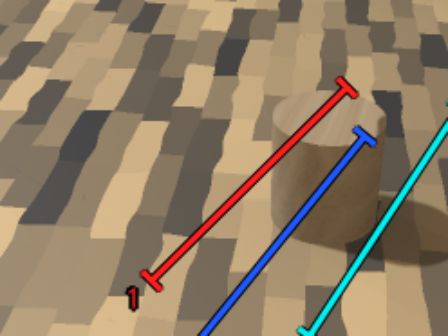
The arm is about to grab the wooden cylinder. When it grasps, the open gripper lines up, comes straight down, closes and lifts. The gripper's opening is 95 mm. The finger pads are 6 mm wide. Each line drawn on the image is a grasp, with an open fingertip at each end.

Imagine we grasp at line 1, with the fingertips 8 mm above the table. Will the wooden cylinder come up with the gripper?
No
